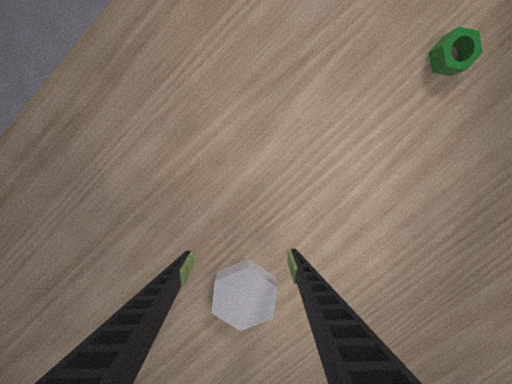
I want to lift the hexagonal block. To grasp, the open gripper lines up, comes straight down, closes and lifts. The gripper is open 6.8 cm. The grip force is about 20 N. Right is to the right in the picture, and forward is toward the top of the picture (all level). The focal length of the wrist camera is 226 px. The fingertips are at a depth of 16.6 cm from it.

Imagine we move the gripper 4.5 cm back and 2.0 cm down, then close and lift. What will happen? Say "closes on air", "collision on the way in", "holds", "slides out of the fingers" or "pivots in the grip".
holds

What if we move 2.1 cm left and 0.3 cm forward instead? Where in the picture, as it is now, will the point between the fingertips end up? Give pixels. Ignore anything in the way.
[212, 253]

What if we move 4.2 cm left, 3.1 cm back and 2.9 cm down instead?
[195, 273]

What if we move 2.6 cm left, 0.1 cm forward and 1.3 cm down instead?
[209, 247]

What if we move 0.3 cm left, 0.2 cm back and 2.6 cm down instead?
[239, 244]
